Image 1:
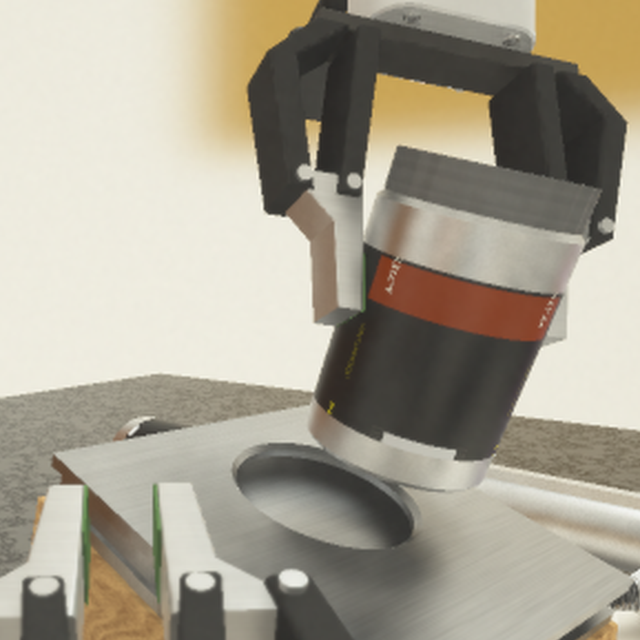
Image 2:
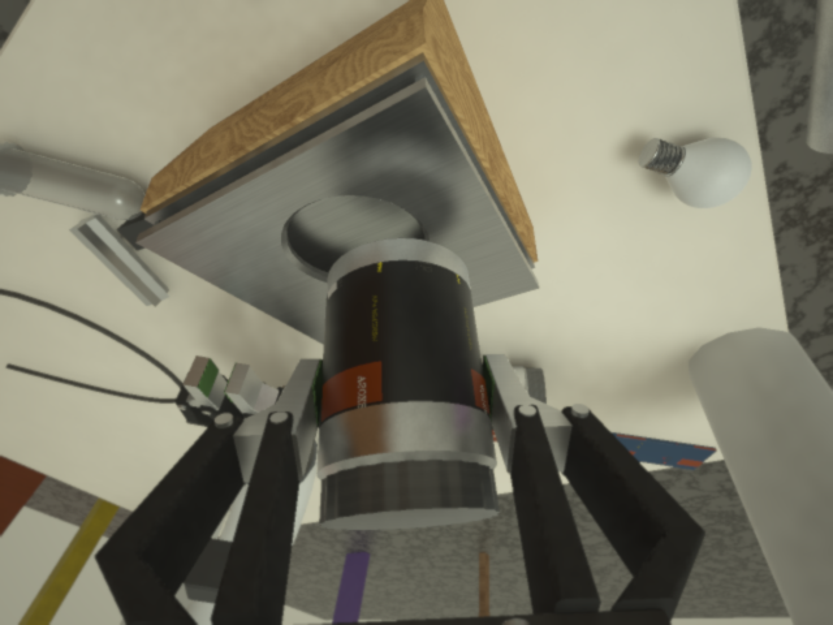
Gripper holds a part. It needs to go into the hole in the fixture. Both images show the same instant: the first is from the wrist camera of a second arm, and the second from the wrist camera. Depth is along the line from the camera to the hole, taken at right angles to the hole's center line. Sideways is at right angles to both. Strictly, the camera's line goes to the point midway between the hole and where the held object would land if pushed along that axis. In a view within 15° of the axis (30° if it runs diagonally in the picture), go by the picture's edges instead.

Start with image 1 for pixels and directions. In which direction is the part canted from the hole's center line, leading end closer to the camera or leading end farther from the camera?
Closer

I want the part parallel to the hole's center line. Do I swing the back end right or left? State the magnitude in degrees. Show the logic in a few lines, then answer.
Leading end at (390, 449)
50 mm back along its center line: (445, 301)
If it were straight, that would be at (445, 302)
The difference has a component of 0.1 px right
At about 3.56 px/mm, that's 0.1 / 3.56 = 0.0 mm
Its back end leans asin(0.0 / 50) = 0° that way
=> 0 degrees

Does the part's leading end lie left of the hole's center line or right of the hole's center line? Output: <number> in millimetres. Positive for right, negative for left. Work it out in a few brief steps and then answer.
Leading end at (390, 449), hole at (325, 490)
Gap along the axis ≈ 17.4 mm
Pushed straight in, it lands at (374, 494)
Its miss has a component of 47.1 px right
Scale that way ≈ 3.15 px/mm
Offset = 47.1 / 3.15 = 15.0 mm
=> 15.0

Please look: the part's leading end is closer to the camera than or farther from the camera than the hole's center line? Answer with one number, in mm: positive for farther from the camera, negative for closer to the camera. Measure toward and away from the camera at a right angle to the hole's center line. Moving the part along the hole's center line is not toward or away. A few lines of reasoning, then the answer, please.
Image 1: leading end at (390, 449), hole at (325, 490)
Image 2: leading end at (398, 280), hole at (356, 248)
Let g be the gap along the axis, d the offset away from image 1's camera, and s the offset to the right in image 1
s ≈ 14.9 mm
In image 1 it looks 19.5 mm out along the axis: 0.89 g + 0.46 d - 0.02 s = 19.5
In image 2 it looks 12.3 mm out along the axis: 0.79 g - 0.56 d + 0.24 s = 12.3
Solving: g = 17.5 mm, d = 9.1 mm
=> 9.1
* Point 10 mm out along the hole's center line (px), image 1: (334, 464)
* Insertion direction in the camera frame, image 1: [-0.18, 0.89, 0.42]
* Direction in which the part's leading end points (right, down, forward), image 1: [-0.20, 0.90, 0.38]
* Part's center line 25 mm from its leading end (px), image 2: (401, 334)
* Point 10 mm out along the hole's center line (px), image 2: (356, 267)
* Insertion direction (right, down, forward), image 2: [-0.04, -0.87, 0.49]
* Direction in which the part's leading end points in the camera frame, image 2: [-0.06, -0.86, 0.51]
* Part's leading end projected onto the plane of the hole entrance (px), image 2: (397, 247)

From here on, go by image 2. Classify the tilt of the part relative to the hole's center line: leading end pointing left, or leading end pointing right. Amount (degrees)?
1 degree left

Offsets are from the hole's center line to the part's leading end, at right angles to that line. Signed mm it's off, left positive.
-17.5 mm
